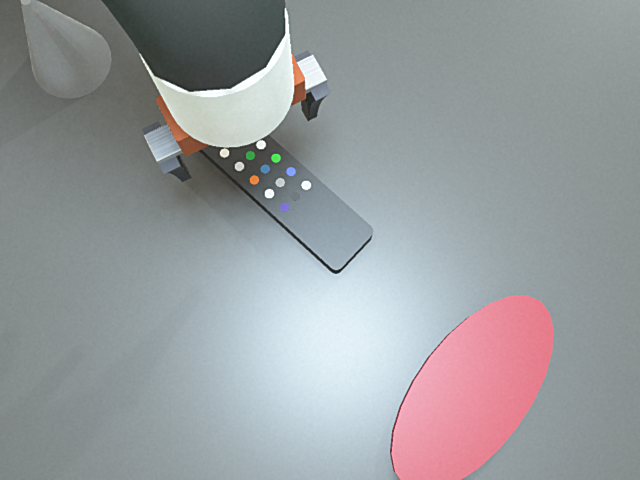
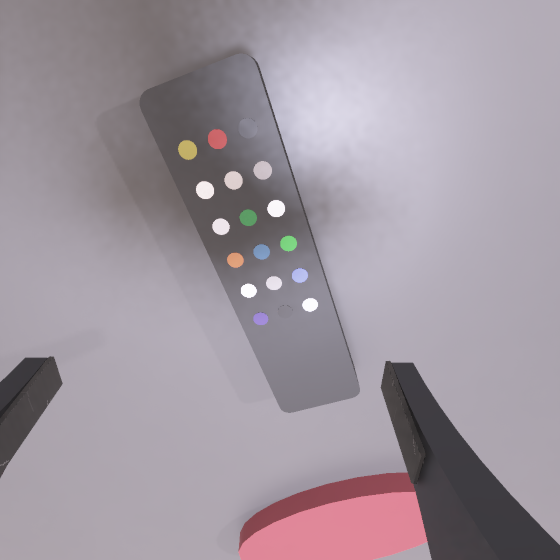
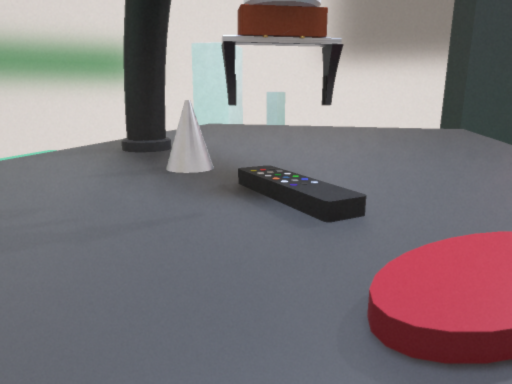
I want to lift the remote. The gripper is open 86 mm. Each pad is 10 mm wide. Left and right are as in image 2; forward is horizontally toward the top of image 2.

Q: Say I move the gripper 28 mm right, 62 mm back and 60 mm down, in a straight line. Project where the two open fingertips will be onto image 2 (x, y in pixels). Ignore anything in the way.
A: (215, 384) and (395, 386)

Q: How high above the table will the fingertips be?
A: 30 mm

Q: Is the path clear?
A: Yes

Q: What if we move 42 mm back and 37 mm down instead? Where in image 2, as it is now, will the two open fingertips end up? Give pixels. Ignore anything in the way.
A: (132, 387) and (348, 389)

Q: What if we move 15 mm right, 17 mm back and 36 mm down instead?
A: (162, 338) and (395, 341)

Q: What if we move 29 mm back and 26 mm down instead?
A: (116, 383) and (355, 386)

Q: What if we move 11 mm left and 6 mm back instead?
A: (23, 386) and (338, 390)

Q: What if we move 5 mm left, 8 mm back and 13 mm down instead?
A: (71, 360) and (352, 364)

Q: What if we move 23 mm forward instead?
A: (32, 295) and (394, 300)
